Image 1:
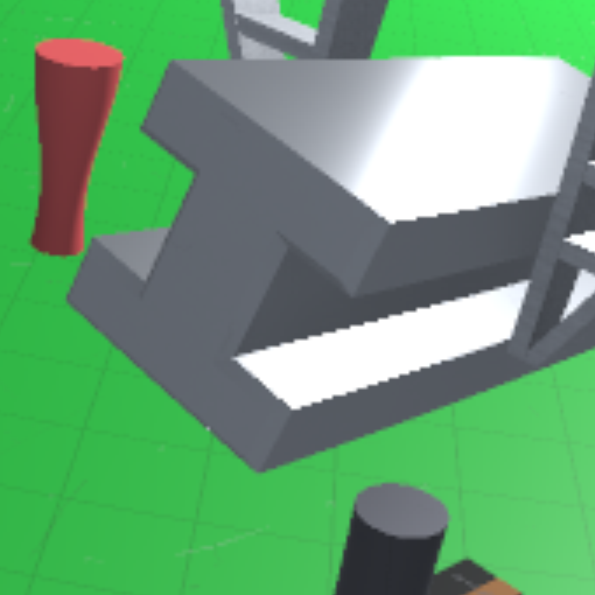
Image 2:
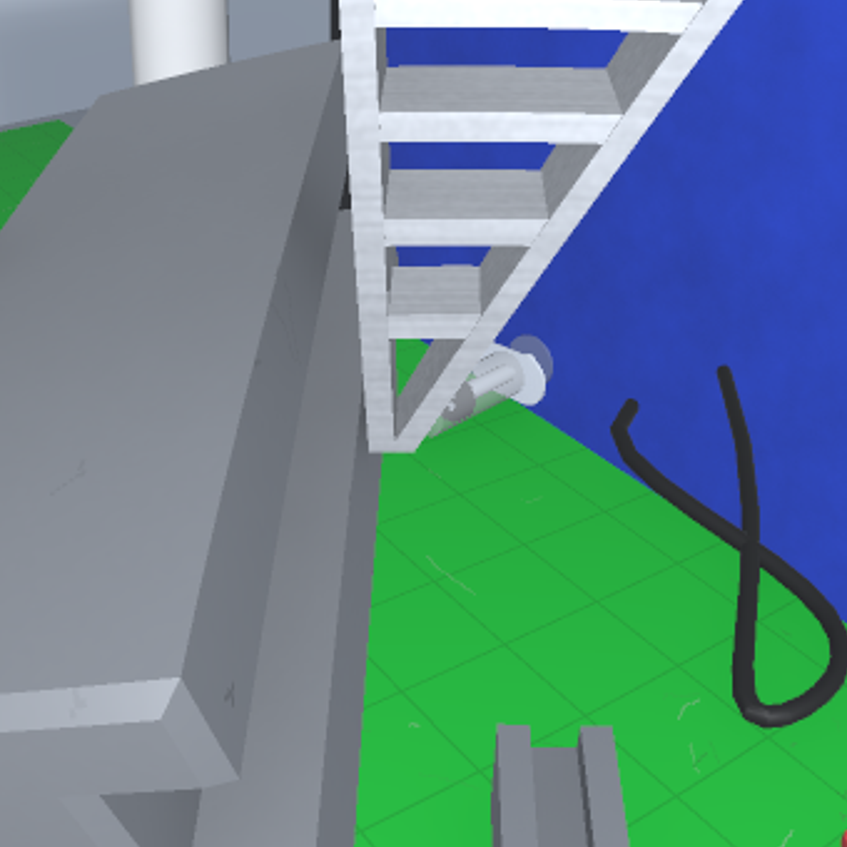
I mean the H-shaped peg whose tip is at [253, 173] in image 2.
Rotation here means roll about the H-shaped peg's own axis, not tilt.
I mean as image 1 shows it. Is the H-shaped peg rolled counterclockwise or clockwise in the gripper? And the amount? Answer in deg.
Clockwise, 10.2°
